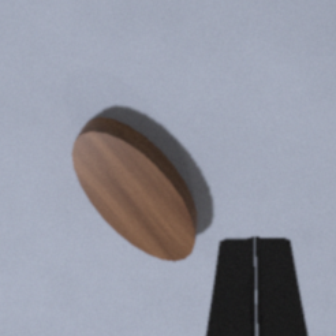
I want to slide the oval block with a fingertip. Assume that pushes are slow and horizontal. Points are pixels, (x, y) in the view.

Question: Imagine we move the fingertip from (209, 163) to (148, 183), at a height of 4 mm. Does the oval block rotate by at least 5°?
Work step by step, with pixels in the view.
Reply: In the view, it goes mostly left.
The center of mass is at (138, 191). Projected to the push's height, it's at (140, 186).
The push's line passes through the center of mass.
Pushing left, through the center of mass, slides it with almost no turn.
Answer: No
